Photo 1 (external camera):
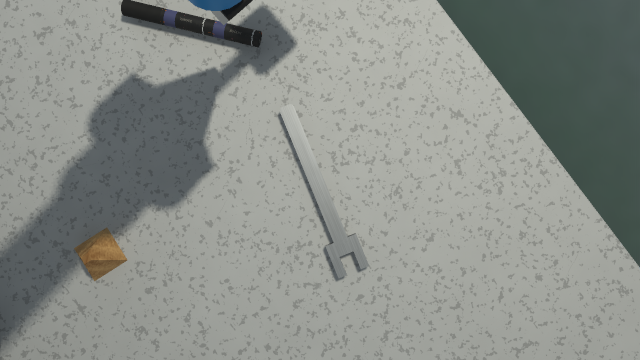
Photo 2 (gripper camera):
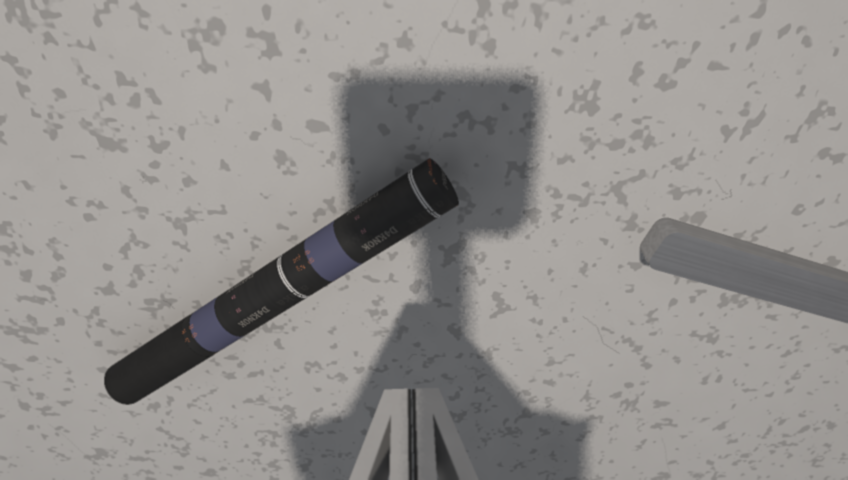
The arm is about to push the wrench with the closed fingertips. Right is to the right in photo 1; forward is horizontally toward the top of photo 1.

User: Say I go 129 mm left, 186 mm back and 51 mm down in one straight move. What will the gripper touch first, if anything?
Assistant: Nothing
